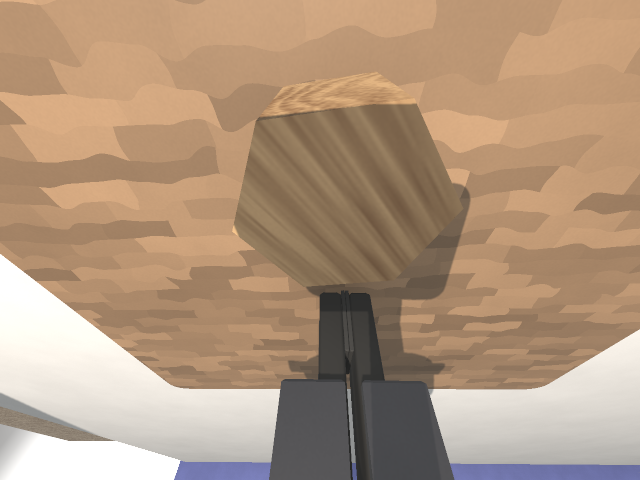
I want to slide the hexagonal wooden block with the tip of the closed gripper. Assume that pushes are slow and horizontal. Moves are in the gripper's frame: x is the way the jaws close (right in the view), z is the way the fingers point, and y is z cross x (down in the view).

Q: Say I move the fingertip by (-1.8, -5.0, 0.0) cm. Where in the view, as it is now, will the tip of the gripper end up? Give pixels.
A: (297, 212)

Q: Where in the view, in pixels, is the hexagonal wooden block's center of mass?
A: (338, 182)

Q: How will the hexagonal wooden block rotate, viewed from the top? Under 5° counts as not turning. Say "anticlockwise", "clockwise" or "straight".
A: clockwise

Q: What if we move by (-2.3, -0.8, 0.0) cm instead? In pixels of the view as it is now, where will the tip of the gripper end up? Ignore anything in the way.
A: (291, 292)
